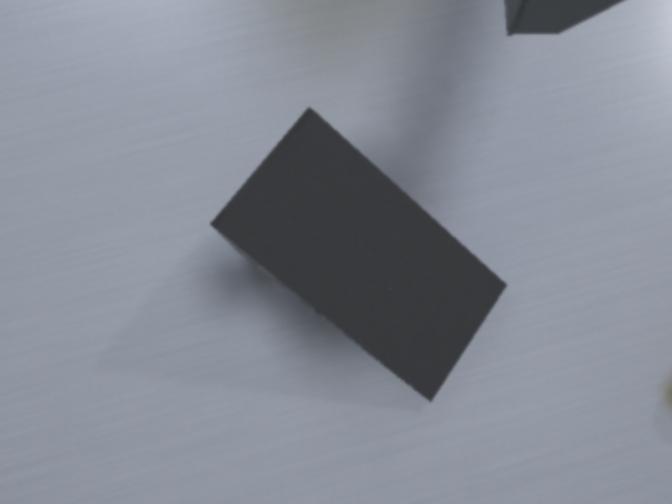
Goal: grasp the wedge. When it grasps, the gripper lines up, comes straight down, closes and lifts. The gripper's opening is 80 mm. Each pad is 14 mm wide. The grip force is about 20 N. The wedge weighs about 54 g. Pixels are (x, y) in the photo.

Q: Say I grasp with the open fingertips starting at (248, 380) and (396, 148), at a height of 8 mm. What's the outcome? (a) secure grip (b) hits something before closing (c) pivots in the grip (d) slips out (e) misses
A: a
